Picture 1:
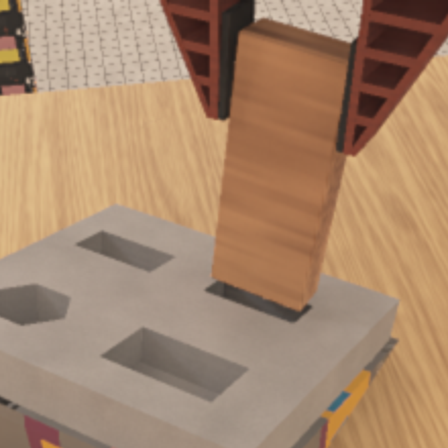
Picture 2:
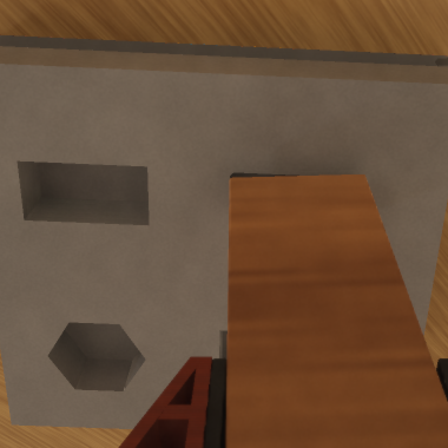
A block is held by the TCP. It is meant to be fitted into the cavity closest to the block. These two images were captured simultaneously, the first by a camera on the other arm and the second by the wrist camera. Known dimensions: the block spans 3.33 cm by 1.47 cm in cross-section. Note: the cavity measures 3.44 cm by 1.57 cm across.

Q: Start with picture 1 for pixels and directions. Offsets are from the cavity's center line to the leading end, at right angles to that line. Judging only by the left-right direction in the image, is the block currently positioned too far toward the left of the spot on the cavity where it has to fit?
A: No

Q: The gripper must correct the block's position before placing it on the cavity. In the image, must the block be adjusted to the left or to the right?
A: To the left

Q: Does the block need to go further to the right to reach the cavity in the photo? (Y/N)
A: N

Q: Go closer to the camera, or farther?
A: Closer.

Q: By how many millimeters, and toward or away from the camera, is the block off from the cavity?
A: 2.8 mm away from the camera.

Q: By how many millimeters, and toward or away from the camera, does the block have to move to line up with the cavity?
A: 2.8 mm toward the camera.

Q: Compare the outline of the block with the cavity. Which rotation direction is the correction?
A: Clockwise

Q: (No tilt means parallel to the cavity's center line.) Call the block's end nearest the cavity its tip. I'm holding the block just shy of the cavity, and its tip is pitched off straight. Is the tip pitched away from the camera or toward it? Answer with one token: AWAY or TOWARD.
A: AWAY

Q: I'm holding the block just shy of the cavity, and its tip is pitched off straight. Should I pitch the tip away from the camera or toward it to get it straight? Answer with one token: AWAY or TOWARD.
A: TOWARD

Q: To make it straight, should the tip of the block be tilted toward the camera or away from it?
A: The tip should be tilted 7° toward the camera.
